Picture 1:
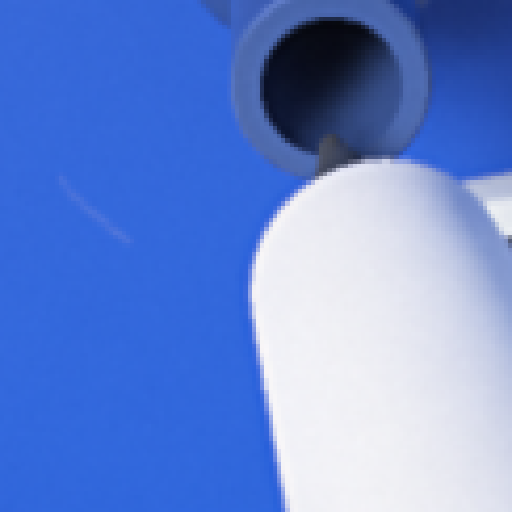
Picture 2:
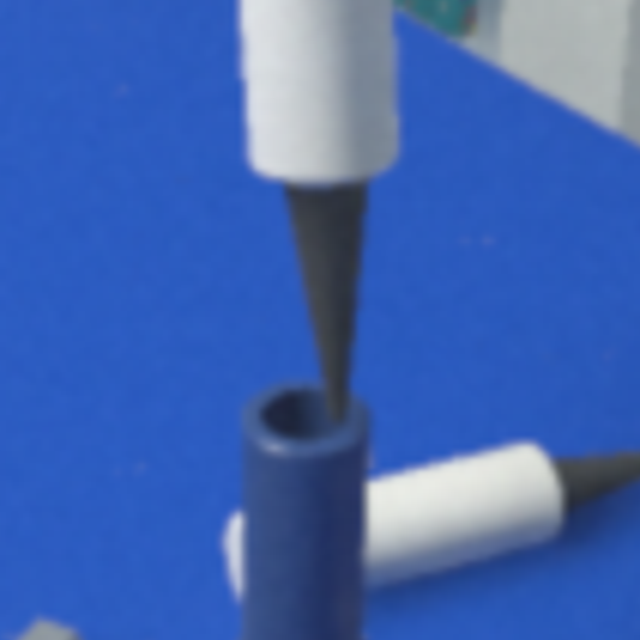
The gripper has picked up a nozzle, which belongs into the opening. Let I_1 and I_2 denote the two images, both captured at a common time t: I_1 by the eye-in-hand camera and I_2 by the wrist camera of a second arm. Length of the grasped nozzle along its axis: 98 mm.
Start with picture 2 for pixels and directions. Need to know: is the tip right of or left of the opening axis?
right
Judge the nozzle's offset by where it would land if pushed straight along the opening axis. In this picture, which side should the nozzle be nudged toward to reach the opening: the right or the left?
It should be nudged toward the left.
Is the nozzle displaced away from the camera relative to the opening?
No
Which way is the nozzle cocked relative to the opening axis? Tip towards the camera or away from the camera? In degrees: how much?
6.6° towards
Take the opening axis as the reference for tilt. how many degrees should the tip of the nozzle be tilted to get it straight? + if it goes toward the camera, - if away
-6.6°
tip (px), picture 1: (332, 148)
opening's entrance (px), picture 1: (331, 88)
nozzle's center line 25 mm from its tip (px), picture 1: (364, 238)
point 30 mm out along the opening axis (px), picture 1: (346, 239)
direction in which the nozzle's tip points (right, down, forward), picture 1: [-0.12, -0.52, 0.85]
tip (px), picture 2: (338, 419)
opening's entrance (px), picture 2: (306, 414)
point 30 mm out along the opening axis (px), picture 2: (310, 213)
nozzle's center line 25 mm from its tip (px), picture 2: (329, 242)
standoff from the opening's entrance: 0.9 mm
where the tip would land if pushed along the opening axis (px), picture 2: (338, 425)
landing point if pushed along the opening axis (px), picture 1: (332, 144)
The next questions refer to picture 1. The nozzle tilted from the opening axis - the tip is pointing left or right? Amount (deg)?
4.1° left
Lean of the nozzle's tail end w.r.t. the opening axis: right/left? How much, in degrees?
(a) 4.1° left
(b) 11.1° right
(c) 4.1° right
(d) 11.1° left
c
